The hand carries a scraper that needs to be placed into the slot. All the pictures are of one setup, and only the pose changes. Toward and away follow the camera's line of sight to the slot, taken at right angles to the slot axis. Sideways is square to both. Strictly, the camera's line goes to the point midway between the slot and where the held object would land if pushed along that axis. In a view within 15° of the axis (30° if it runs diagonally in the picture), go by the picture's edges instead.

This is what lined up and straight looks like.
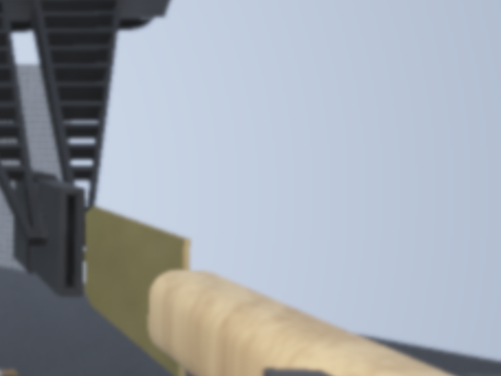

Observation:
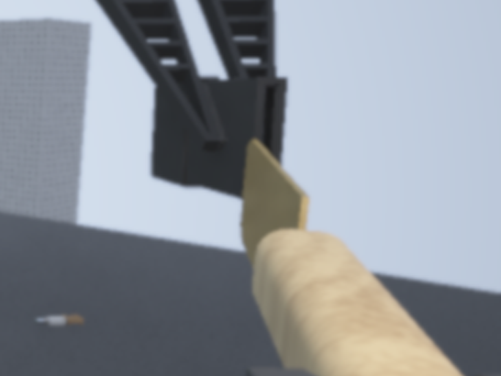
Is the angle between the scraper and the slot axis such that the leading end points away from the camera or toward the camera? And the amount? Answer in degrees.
15° away
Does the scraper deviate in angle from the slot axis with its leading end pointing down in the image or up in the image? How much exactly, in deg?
9° up
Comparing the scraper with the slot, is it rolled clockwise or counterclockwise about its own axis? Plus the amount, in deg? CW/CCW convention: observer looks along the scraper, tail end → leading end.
0°
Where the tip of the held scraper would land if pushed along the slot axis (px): [240, 184]
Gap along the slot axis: 2.4 mm

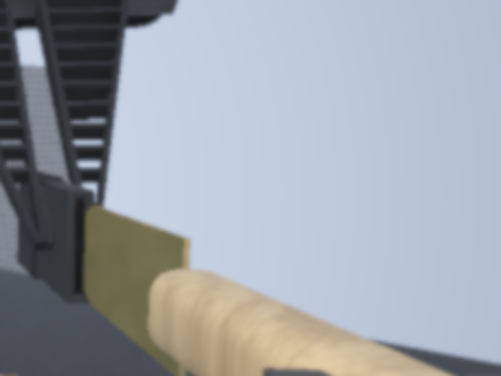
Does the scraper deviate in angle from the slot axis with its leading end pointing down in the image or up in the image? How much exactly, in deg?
0°
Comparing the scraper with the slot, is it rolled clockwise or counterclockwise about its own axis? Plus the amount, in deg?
0°
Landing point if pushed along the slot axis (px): [80, 246]
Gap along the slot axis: 6.7 mm

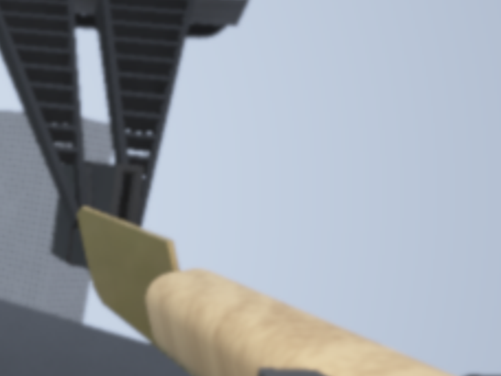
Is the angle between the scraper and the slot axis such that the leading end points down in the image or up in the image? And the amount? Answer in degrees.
3° up
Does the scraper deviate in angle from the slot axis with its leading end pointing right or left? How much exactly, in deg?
2° left
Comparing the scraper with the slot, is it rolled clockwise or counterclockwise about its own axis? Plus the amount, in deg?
20° counterclockwise
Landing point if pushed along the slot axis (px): [83, 249]
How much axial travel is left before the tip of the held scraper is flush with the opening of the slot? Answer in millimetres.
Hard to tell when looking along the axis: about 0 to 7 mm. A side view would help.

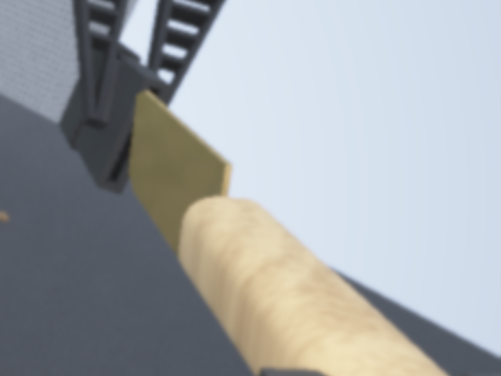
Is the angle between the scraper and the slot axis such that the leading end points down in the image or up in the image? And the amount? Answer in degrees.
0°
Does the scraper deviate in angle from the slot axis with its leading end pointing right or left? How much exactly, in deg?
0°
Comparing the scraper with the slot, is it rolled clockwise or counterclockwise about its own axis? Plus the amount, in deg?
18° counterclockwise
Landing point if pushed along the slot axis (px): [129, 128]
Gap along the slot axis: 5.8 mm

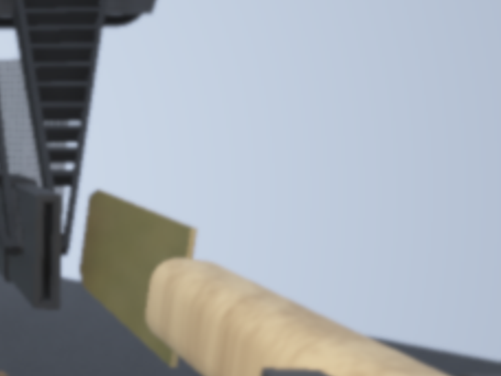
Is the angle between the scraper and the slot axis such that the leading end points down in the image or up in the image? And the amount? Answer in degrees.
2° up
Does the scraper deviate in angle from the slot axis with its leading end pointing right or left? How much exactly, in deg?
0°
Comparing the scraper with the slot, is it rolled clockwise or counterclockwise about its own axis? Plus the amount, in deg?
5° clockwise
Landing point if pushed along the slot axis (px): [81, 232]
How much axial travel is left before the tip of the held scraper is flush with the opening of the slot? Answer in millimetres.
Hard to tell when looking along the axis: about 0 to 7 mm. A side view would help.

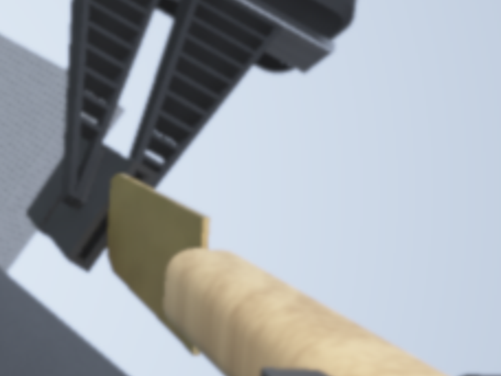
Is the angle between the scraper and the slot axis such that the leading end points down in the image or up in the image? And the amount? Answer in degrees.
0°
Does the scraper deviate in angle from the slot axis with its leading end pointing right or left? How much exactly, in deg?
0°
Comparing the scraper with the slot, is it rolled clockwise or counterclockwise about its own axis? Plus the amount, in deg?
31° counterclockwise
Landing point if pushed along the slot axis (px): [109, 217]
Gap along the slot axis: 0.2 mm

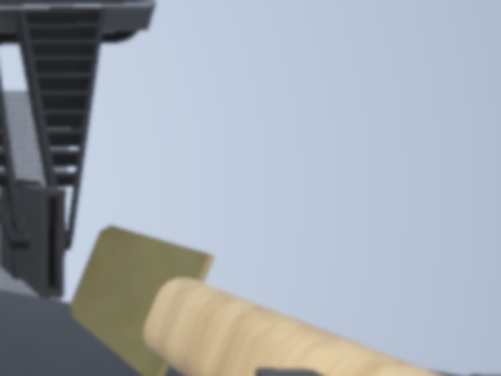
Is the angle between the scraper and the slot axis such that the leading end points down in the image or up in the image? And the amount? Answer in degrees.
0°
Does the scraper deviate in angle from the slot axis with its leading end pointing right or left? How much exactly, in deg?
0°
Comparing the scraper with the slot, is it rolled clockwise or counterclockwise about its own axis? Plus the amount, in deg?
20° clockwise
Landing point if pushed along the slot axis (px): [69, 258]
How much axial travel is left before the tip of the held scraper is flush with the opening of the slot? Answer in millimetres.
Hard to tell when looking along the axis: about 0 to 22 mm. A side view would help.
